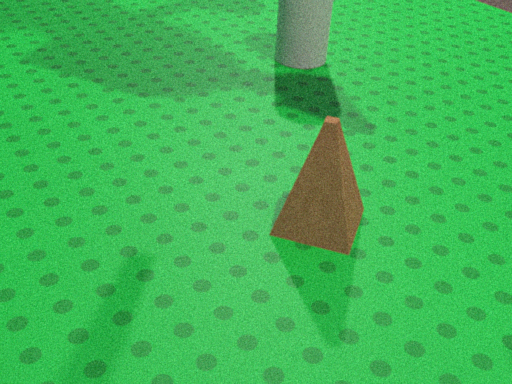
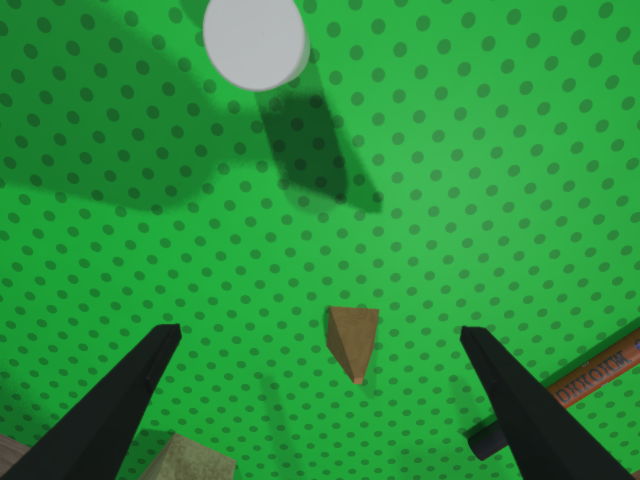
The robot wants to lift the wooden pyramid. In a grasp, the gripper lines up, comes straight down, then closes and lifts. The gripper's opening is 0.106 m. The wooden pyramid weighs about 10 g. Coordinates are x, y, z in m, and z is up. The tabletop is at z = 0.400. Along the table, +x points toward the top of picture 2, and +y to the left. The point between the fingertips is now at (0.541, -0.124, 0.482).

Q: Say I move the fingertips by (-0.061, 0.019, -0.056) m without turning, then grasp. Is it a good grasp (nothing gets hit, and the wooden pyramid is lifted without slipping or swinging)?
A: Yes.

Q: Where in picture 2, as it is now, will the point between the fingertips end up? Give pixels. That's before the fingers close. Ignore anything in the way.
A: (287, 356)

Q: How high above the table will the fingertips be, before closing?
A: 0.026 m

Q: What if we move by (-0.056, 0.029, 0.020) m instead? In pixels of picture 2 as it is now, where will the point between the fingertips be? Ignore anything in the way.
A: (245, 478)

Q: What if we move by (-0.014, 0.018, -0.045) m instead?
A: (285, 297)

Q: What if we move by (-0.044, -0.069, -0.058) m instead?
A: (443, 331)

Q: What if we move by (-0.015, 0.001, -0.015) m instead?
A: (317, 337)

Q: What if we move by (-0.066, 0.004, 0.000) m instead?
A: (311, 449)

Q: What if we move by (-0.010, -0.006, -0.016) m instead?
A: (334, 326)

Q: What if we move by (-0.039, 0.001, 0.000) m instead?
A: (317, 405)
